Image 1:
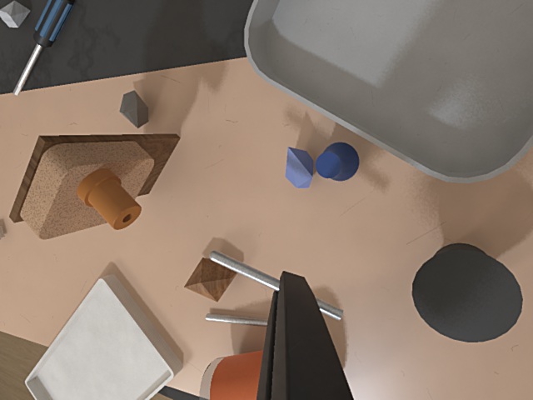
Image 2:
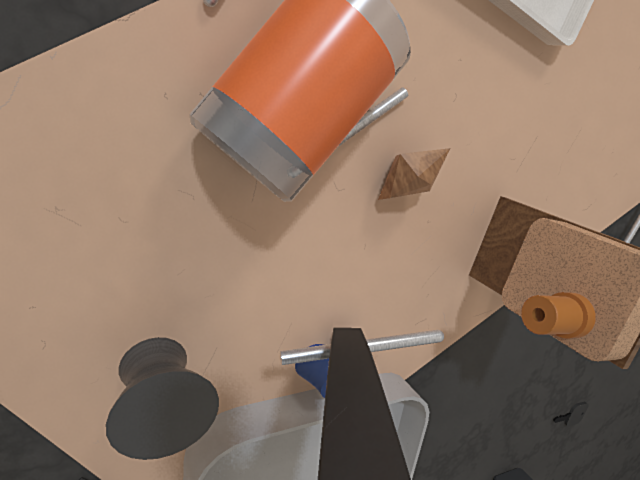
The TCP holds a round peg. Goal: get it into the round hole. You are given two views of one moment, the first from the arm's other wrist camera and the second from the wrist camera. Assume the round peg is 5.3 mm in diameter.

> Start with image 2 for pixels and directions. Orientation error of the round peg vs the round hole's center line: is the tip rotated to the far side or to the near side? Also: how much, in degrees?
19 degrees to the near side

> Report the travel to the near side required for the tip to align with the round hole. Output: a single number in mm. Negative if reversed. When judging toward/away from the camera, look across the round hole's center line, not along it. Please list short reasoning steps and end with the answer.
Image 2: tip at [443, 335], round hole at [538, 314]
Image 1: tip at [210, 253], round hole at [127, 218]
Let g be the gap along the axis, d the offset away from image 2's camera, and s the offset downward in image 2
s ≈ 8.5 mm
In image 2 it looks 36.5 mm out along the axis: 0.54 g + 0.84 d - 0.03 s = 36.5
In image 1 it looks 38.5 mm out along the axis: 0.9 g + 0.12 d - 0.41 s = 38.5
Solving: g = 44.6 mm, d = 15.1 mm
Answer: 15.1

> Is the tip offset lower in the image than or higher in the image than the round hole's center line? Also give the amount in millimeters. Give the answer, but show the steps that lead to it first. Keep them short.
Tip at [443, 335], round hole at [538, 314]
Gap along the axis ≈ 44.5 mm
Pushed straight in, it lands at [509, 333]
Its miss has a component of 18.9 px toward the bottom of the picture
Scale that way ≈ 2.22 px/mm
Offset = 18.9 / 2.22 = 8.5 mm
Answer: 8.5 mm lower

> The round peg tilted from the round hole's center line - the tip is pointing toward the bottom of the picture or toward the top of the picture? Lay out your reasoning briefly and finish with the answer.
Tip at [443, 335]
50 mm back along its center line: [328, 351]
If it were straight, that would be at [345, 337]
The difference has a component of 15.3 px toward the bottom of the picture
At about 2.71 px/mm, that's 15.3 / 2.71 = 5.6 mm
Its rear end leans asin(5.6 / 50) = 6° that way, so its tip points toward the top of the picture
Answer: up
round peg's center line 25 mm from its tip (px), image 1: [255, 275]
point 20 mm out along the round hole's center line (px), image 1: [152, 244]
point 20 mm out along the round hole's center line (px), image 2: [510, 314]
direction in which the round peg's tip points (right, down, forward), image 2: [0.97, -0.07, 0.24]
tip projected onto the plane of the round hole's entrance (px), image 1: [152, 193]

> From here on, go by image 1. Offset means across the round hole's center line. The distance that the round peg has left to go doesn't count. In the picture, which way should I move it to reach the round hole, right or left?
left

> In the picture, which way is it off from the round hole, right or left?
right

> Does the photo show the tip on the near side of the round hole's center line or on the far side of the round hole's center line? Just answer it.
near side

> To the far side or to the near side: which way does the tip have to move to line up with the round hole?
far side
